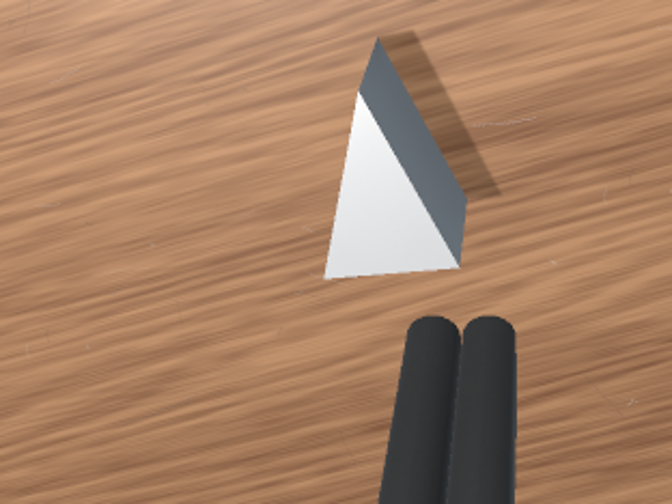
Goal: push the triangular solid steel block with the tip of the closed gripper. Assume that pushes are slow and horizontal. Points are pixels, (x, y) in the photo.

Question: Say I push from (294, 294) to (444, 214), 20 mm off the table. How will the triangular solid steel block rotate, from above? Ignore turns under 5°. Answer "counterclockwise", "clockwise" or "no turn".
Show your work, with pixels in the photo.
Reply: In the photo, it goes mostly right.
The center of mass is at (389, 181).
The push's line passes below the center of mass.
Pushing right, below the center of mass, turns it counterclockwise.
Answer: counterclockwise
